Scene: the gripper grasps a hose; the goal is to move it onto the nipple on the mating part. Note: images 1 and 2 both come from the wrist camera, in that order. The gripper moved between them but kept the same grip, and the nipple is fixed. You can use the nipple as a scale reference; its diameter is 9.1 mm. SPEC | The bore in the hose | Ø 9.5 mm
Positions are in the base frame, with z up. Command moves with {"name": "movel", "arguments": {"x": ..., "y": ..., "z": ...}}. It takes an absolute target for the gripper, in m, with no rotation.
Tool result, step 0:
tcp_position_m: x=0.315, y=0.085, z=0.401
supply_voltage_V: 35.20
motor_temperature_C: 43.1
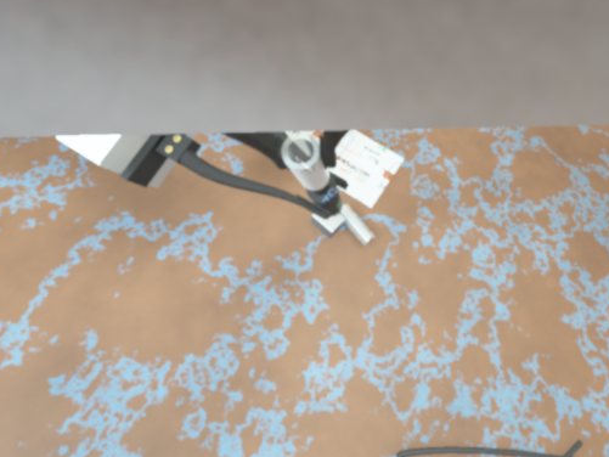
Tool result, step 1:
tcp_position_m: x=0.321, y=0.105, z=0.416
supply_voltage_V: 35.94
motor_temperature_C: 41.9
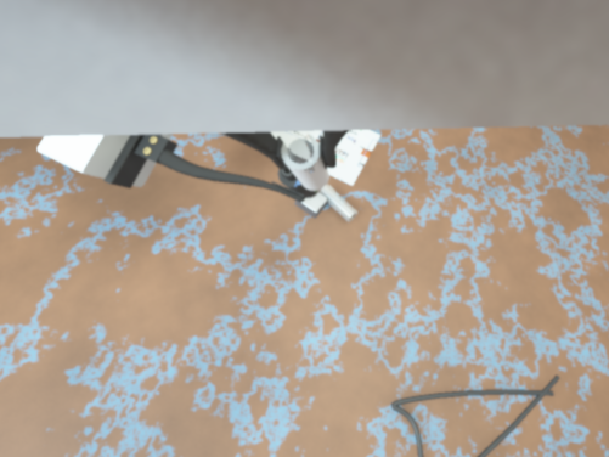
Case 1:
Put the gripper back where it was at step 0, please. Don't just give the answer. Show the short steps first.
Now at x=0.321, y=0.105, z=0.416
Move by x=-0.006, y=-0.020, z=-0.015
x: 0.321 - 0.006 = 0.315
y: 0.105 - 0.020 = 0.085
z: 0.416 - 0.015 = 0.401
Final answer: {"name": "movel", "arguments": {"x": 0.315, "y": 0.085, "z": 0.401}}
